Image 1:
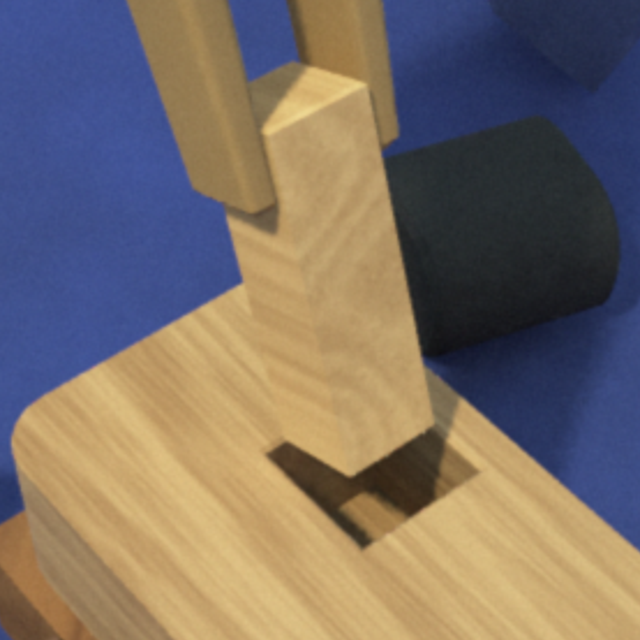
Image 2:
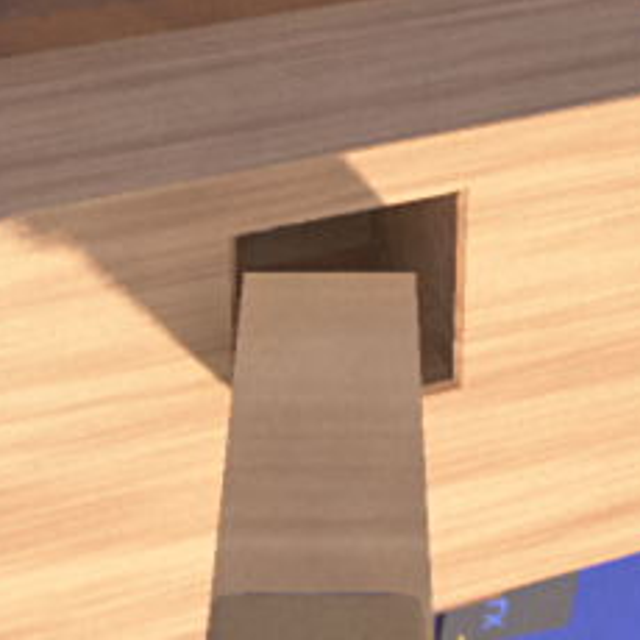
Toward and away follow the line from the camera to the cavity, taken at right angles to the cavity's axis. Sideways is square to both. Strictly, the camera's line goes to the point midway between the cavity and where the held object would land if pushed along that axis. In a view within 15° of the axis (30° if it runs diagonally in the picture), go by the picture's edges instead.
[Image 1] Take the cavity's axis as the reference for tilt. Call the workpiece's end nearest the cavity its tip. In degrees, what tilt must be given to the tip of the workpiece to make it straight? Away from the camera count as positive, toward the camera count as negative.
+16°
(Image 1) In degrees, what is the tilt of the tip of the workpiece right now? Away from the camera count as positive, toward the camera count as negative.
-16°
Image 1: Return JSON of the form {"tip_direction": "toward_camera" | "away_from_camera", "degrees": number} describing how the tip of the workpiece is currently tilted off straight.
{"tip_direction": "toward_camera", "degrees": 16}
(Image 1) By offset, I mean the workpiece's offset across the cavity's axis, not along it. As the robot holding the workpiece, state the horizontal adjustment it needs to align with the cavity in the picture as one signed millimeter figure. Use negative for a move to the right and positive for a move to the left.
-2 mm
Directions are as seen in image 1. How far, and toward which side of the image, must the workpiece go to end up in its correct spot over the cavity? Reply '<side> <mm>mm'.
right 2mm
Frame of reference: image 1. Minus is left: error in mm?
-2 mm
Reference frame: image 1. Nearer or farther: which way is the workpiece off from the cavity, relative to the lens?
Farther
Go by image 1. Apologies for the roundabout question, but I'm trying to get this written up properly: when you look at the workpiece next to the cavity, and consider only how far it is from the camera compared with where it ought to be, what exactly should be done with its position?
Move it closer to the camera
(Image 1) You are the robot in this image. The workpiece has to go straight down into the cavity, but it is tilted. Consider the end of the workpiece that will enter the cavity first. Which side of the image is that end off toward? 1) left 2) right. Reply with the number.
2
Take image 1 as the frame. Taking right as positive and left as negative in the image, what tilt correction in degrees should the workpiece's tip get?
-12°
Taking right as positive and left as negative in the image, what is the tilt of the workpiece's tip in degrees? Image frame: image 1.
12°
